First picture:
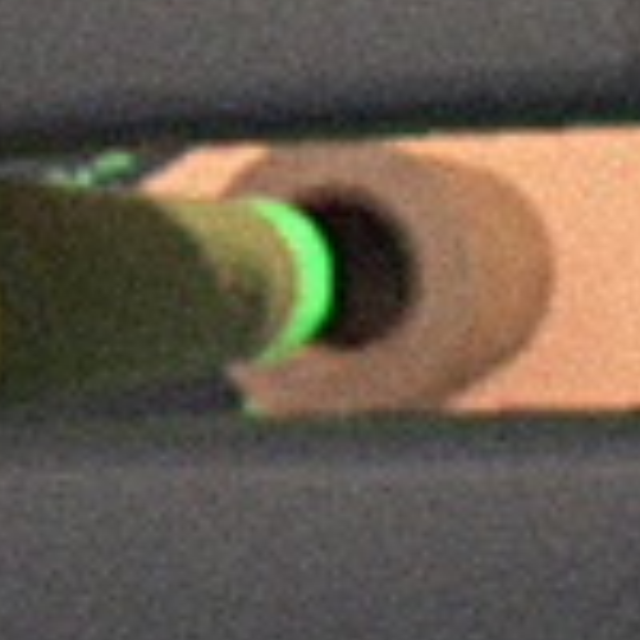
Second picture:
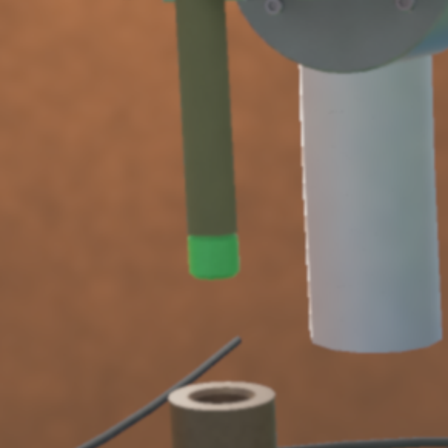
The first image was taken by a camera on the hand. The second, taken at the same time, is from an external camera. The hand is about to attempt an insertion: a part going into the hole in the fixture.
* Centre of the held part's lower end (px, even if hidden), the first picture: [253, 280]
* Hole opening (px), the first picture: [331, 277]
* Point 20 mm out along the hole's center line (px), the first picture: [271, 280]
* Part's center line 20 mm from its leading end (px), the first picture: [174, 283]
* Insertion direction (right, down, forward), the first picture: [0.32, -0.04, 0.95]
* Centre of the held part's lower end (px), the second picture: [214, 275]
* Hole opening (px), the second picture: [221, 395]
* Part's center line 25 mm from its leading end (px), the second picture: [208, 157]
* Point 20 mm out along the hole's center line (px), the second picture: [216, 301]
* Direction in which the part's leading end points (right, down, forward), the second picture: [0.06, 1.00, 0.02]
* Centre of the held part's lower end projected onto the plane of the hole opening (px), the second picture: [221, 395]
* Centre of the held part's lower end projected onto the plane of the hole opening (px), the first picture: [331, 276]
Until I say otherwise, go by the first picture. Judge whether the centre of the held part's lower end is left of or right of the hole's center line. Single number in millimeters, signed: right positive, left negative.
0.0
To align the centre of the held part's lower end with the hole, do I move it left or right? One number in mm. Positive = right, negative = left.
0.0
